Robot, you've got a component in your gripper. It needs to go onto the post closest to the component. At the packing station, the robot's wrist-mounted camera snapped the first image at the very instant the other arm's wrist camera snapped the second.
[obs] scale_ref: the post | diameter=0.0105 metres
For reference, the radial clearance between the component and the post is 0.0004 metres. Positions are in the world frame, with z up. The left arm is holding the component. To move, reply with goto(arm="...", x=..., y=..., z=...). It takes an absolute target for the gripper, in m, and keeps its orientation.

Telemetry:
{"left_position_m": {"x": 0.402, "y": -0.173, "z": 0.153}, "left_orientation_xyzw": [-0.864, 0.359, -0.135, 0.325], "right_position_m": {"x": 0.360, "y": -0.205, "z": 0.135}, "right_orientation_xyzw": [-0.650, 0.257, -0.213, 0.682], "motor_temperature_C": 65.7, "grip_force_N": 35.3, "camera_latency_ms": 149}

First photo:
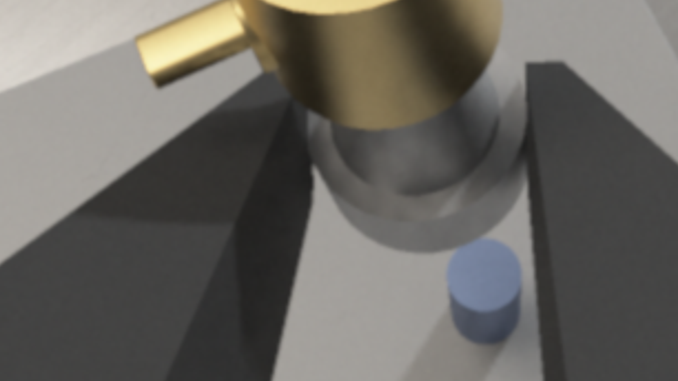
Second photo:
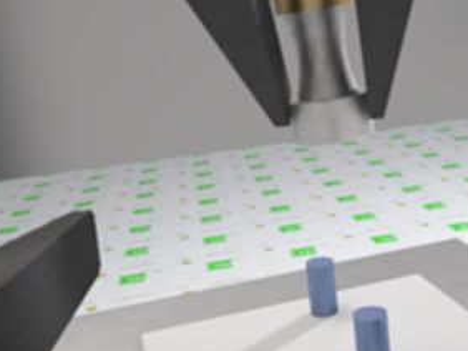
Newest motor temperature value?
65.7 C
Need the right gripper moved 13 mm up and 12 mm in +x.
goto(arm="right", x=0.372, y=-0.205, z=0.148)
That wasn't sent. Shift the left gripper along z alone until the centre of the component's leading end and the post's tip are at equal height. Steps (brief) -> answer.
Now at {"x": 0.402, "y": -0.173, "z": 0.153}
Move by {"x": 0.000, "y": 0.000, "z": -0.054}
x: 0.402 + 0.000 = 0.402
y: -0.173 + 0.000 = -0.173
z: 0.153 - 0.054 = 0.099
=> goto(arm="left", x=0.402, y=-0.173, z=0.099)
